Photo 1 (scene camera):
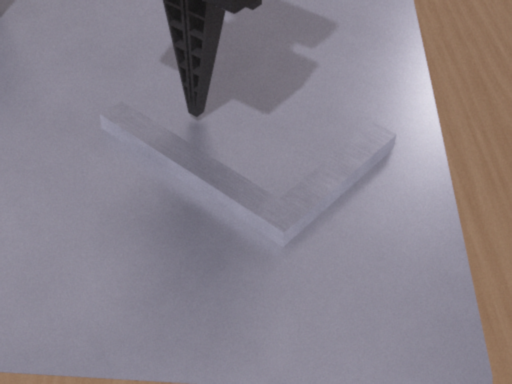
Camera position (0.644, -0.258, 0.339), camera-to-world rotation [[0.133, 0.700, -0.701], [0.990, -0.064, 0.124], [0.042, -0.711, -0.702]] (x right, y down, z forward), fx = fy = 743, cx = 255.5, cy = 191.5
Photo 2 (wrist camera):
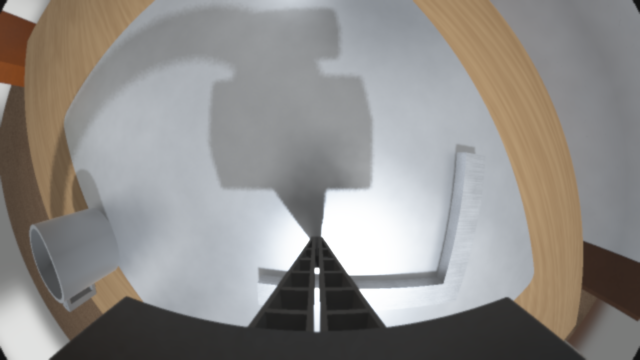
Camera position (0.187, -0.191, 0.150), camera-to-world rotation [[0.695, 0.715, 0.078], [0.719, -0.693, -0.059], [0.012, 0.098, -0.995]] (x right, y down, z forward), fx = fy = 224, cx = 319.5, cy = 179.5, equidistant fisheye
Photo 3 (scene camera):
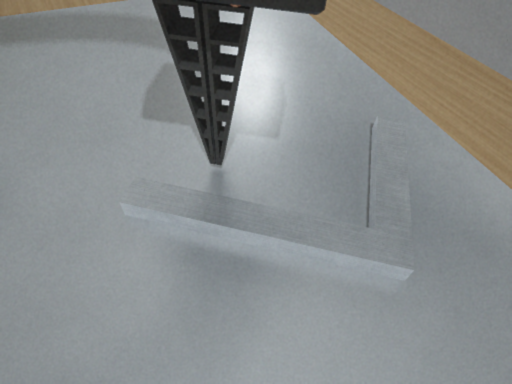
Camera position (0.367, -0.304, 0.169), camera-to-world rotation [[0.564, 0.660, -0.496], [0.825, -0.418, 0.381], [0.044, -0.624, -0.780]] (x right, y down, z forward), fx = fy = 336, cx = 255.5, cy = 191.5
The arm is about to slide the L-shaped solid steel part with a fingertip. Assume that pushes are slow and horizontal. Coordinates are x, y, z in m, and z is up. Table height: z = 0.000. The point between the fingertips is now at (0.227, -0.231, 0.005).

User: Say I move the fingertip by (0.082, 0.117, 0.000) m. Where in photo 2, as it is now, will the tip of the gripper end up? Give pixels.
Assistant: (488, 203)

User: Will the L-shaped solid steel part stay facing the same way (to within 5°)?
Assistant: No
